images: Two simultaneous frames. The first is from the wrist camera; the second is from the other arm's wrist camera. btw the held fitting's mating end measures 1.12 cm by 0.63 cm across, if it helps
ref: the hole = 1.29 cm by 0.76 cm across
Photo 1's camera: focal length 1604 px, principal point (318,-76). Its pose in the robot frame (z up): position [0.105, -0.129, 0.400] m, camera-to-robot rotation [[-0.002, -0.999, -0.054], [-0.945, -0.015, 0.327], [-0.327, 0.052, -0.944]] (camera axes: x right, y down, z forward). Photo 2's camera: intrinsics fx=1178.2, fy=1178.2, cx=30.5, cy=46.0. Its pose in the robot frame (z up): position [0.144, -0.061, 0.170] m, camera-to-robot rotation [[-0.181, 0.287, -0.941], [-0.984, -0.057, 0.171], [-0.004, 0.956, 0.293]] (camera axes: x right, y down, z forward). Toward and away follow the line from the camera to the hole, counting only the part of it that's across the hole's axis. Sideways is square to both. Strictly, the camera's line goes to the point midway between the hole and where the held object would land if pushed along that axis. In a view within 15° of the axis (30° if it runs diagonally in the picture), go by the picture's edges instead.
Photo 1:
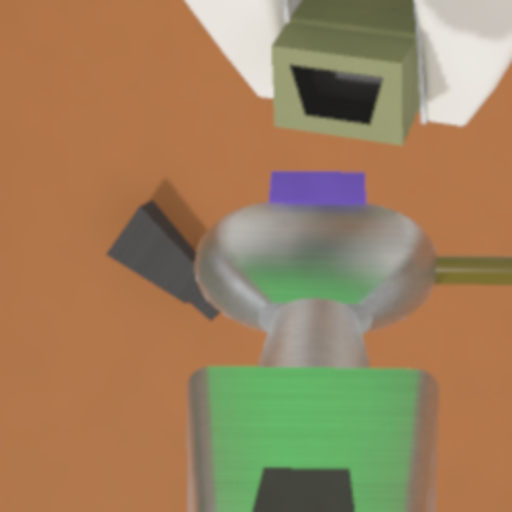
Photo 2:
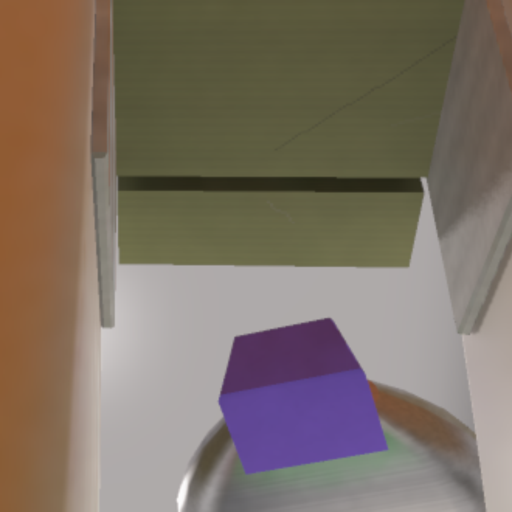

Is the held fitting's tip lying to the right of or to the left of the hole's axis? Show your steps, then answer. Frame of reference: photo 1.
Tip at (317,194), hole at (336,95)
Gap along the axis ≈ 19.4 mm
Pushed straight in, it lands at (362,110)
Its miss has a component of 30.0 px to the right
Scale that way ≈ 7.66 px/mm
Offset = 30.0 / 7.66 = 3.9 mm
Final answer: right

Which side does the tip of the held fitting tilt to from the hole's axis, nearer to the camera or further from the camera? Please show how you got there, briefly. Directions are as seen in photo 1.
Tip at (317,194)
50 mm back along its center line: (312,433)
If it were straight, that would be at (156,496)
The difference has a component of 106.8 px nearer to the camera
At about 7.5 px/mm, that's 106.8 / 7.5 = 14.2 mm
Its rear end leans asin(14.2 / 50) = 16° that way, so its tip points further from the camera
Final answer: further

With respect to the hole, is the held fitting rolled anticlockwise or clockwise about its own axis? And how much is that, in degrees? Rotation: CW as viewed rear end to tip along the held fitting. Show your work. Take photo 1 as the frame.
Across its tip, its midline runs from (274,193) to (361,195)
Matched to the hole, that would run from (274,194) to (361,194)
So it's rolled about 1° clockwise
Final answer: 1° clockwise

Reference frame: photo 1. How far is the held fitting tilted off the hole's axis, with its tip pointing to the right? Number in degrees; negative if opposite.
-11

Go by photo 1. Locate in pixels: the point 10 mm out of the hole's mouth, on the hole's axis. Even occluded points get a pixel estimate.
(313,136)

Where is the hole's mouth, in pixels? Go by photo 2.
(254,193)

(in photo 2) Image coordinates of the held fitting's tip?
(285,353)

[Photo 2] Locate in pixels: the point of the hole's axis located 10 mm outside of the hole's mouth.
(246,291)

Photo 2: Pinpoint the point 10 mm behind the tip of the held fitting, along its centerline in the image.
(315,444)

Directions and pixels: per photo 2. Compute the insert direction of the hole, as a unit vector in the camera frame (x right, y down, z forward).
[-0.06, -0.78, -0.62]

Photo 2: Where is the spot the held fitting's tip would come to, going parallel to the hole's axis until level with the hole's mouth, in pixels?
(306,175)
